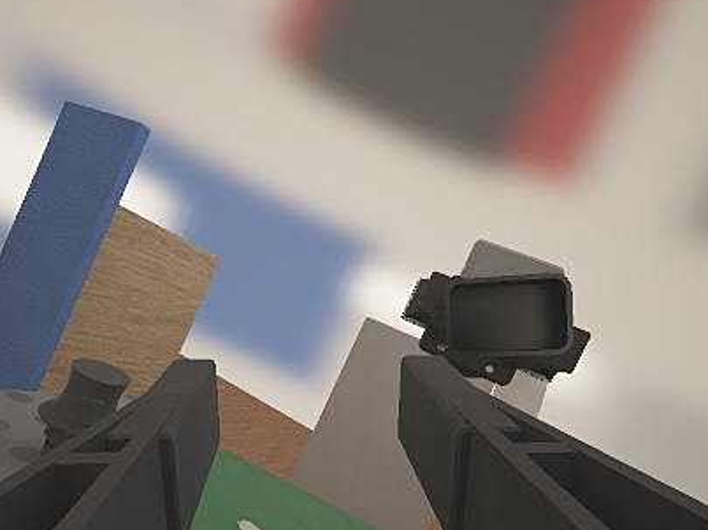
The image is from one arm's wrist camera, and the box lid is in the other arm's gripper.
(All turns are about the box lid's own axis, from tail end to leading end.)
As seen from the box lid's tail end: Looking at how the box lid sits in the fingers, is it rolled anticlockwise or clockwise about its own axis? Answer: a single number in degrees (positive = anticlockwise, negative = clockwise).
-27
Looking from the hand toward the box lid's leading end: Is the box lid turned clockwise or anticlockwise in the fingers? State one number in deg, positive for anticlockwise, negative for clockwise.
-27
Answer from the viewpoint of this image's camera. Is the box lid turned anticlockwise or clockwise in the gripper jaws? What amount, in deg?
27 degrees anticlockwise
